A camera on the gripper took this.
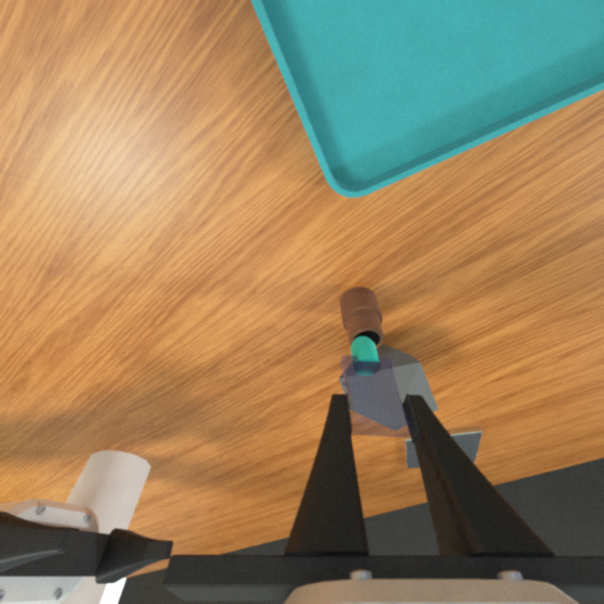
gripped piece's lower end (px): (361, 342)
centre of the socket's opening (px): (366, 340)
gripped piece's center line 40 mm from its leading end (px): (376, 412)
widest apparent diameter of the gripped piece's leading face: 17 px
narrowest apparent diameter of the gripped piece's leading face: 12 px
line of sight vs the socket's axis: 48°
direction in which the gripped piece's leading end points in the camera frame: [0.00, -0.59, 0.81]
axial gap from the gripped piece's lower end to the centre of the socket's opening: 1.7 mm
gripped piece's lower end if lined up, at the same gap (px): (367, 342)
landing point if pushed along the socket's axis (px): (361, 340)
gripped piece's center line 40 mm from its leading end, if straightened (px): (376, 414)
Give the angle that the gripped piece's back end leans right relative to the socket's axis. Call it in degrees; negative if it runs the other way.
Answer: 0
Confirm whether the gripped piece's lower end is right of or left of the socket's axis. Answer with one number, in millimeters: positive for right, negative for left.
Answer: -2.7
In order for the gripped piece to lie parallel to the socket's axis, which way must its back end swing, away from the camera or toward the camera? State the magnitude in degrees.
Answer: away, 2°
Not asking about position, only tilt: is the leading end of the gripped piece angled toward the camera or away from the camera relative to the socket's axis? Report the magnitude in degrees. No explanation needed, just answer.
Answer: away, 2°
